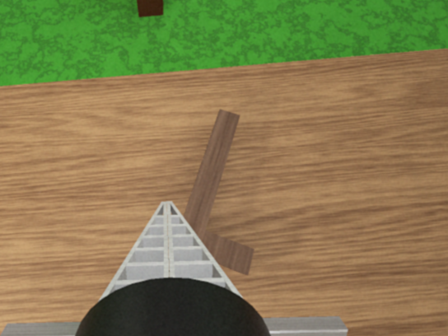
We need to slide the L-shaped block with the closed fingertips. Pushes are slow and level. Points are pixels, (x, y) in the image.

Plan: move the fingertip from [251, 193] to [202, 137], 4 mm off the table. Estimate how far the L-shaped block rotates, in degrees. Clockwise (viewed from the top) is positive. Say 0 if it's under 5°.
-21
